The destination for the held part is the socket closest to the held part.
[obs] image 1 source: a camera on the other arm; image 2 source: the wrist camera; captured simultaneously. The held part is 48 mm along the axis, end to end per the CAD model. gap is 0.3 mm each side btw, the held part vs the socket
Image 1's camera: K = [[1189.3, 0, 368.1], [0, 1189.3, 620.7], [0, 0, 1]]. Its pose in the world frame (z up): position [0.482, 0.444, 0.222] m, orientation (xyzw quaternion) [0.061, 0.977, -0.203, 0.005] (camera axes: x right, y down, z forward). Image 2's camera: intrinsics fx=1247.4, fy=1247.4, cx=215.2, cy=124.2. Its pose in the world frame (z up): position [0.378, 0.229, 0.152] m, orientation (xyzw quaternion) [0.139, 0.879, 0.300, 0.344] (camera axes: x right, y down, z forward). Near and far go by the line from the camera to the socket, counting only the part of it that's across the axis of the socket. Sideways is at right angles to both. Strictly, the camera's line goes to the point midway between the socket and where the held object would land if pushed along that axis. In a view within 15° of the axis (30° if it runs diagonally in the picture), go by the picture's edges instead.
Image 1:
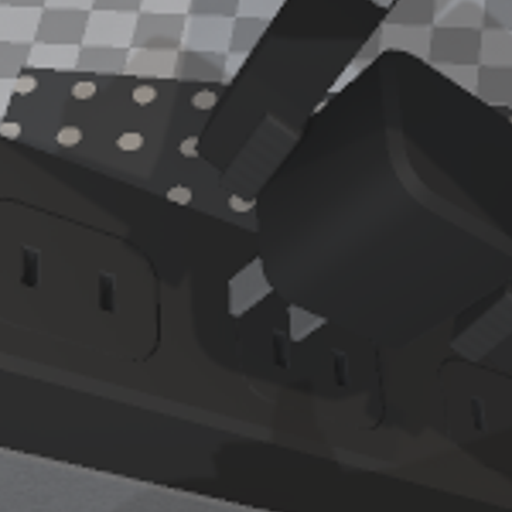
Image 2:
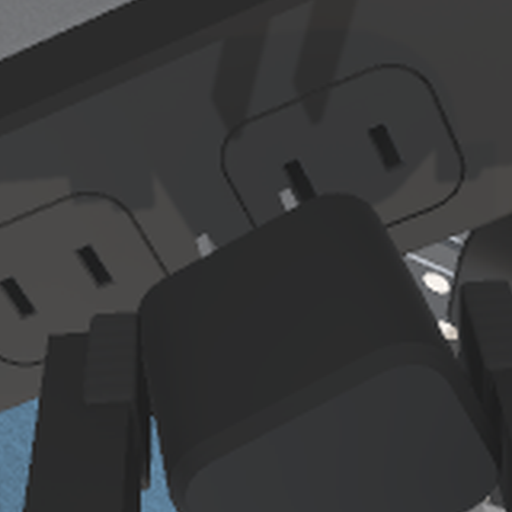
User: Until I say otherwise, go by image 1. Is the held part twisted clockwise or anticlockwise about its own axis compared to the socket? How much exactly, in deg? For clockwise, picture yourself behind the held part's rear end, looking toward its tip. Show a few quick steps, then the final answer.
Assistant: Across its tip, its midline runs from [228, 298] to [295, 326]
Matched to the socket, that would run from [228, 296] to [295, 328]
So it's rolled about 2° anticlockwise
Final answer: 2 degrees anticlockwise

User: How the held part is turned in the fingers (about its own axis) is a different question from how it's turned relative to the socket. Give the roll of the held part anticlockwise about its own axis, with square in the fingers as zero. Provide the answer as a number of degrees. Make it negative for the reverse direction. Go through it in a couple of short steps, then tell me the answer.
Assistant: Across its tip, its midline runs from [228, 298] to [295, 326]
Square in the fingers, that would run from [230, 285] to [293, 339]
So it's rolled about 22° anticlockwise
Final answer: 22

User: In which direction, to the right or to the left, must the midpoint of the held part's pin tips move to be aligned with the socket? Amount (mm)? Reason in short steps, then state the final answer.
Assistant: Tip at [262, 312], socket at [311, 358]
Gap along the axis ≈ 6.7 mm
Pushed straight in, it lands at [243, 334]
Its miss has a component of 66.4 px to the left
Scale that way ≈ 5.82 px/mm
Offset = 66.4 / 5.82 = 11.4 mm
Final answer: 11.4 mm right

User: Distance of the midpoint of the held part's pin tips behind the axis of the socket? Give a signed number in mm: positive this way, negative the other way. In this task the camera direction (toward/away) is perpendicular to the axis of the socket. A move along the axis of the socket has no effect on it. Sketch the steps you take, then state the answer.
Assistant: Image 1: tip at [262, 312], socket at [311, 358]
Image 2: tip at [252, 228], socket at [343, 165]
Let g be the gap along the axis, d the offset away from image 1's camera, and s the offset to the right in image 1
s ≈ -11.4 mm
In image 1 it looks -0.5 mm out along the axis: 0.75 g + 0.66 d + 0.02 s = -0.5
In image 2 it looks 5.9 mm out along the axis: 0.53 g - 0.78 d + 0.34 s = 5.9
Solving: g = 6.7 mm, d = -8.0 mm
Final answer: -8.0
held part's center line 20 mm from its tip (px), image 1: [341, 252]
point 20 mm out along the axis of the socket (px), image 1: [375, 294]
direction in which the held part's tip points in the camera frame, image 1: [-0.68, 0.29, 0.67]
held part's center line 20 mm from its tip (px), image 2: [284, 319]
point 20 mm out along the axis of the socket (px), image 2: [360, 249]
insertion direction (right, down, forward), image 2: [-0.02, -0.49, 0.87]
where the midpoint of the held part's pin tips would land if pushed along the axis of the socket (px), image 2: [250, 200]

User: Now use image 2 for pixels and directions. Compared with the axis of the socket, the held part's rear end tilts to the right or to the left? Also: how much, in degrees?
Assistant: 9 degrees right

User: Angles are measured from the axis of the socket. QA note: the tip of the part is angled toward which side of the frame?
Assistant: Left
